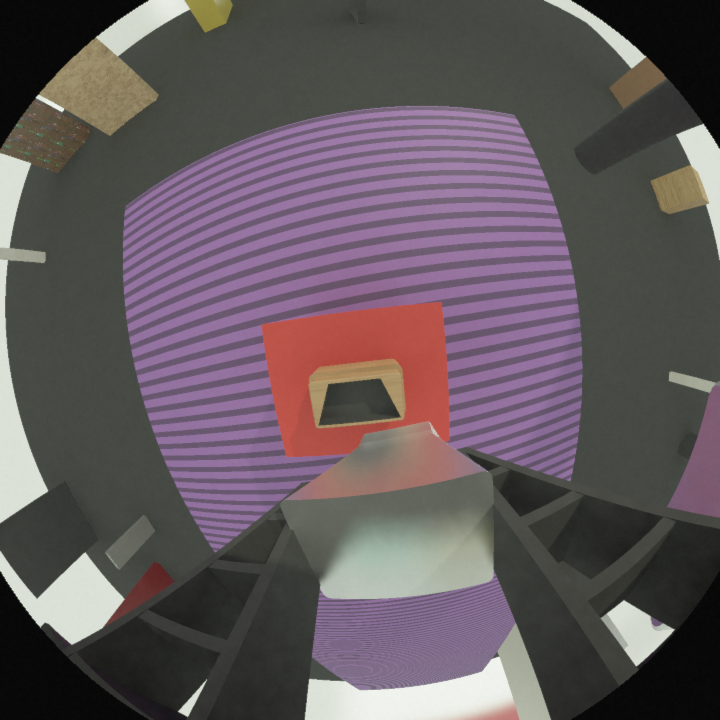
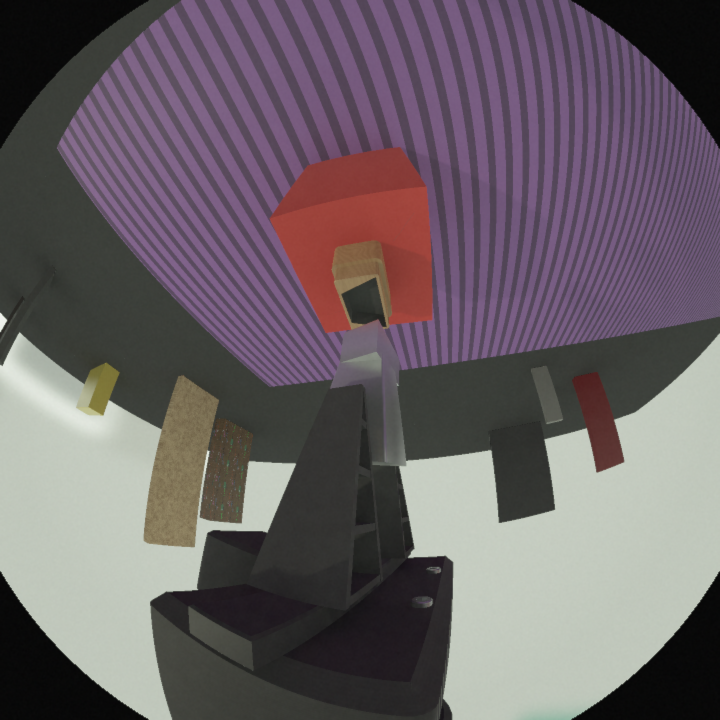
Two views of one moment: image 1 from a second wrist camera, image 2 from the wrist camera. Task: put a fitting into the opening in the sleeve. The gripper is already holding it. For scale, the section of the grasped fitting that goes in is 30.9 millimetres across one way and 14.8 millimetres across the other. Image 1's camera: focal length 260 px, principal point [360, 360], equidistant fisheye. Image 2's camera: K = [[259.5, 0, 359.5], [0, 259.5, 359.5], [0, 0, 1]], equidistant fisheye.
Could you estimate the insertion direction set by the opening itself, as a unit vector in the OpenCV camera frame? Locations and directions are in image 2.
[0.02, -0.84, 0.55]
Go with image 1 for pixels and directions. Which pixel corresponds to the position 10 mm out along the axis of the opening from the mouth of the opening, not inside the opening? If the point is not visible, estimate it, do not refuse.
[355, 410]
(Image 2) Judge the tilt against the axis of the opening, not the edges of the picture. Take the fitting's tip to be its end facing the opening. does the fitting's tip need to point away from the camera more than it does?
yes
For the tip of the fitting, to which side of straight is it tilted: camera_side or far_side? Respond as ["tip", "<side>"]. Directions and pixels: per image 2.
["tip", "camera_side"]
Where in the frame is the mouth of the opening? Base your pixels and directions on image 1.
[356, 402]
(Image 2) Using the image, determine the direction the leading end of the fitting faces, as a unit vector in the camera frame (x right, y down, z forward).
[0.09, -0.91, 0.41]
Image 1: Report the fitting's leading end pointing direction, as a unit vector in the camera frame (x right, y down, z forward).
[0.17, -0.06, 0.98]
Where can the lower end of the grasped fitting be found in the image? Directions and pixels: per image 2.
[371, 342]
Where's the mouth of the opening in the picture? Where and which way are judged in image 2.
[364, 306]
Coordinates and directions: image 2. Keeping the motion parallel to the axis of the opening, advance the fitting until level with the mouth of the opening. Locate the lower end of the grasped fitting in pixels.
[370, 284]
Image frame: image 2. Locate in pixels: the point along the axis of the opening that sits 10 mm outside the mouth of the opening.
[364, 321]
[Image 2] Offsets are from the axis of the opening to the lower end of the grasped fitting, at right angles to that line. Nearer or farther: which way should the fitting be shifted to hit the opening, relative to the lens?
Farther
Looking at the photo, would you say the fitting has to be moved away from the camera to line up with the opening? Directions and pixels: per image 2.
Yes
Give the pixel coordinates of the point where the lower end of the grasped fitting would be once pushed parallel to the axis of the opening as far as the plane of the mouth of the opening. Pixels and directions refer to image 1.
[391, 411]
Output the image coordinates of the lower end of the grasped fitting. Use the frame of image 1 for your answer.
[401, 449]
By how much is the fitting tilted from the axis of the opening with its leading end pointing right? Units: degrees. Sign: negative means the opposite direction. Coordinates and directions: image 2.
4
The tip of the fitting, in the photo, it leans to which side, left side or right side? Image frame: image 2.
right
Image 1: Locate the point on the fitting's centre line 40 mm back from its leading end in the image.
[396, 538]
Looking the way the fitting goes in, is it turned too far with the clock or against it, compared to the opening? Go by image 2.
Against it
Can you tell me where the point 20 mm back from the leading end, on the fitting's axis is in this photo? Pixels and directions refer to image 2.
[367, 393]
